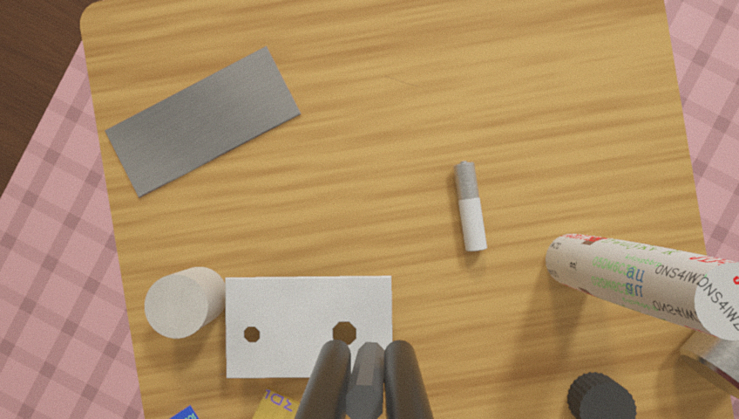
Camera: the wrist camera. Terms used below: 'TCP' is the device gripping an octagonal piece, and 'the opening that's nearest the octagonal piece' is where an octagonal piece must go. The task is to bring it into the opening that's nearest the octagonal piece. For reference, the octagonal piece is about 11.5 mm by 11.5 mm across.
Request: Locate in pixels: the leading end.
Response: [371, 355]
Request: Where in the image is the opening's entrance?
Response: [344, 334]
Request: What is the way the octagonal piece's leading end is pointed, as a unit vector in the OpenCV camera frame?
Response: [0.05, 0.07, 1.00]
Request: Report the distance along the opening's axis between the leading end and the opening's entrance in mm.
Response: 21 mm
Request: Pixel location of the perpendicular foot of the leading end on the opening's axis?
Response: [340, 350]
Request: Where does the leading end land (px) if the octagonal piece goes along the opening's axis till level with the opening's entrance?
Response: [371, 339]
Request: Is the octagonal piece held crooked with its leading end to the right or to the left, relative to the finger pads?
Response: right
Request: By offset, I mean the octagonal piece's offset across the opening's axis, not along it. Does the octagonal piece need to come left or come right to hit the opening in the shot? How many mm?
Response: Left, 13 mm
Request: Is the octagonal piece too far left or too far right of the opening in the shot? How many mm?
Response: Right, 13 mm
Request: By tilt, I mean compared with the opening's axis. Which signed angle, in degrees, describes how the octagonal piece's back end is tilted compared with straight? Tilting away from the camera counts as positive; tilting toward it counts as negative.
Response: -4°
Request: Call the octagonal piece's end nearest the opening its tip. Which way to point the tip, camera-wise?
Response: Toward the camera.
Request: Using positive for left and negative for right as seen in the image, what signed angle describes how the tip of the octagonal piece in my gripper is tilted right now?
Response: -3°
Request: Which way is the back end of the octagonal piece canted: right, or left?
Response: It's canted left.
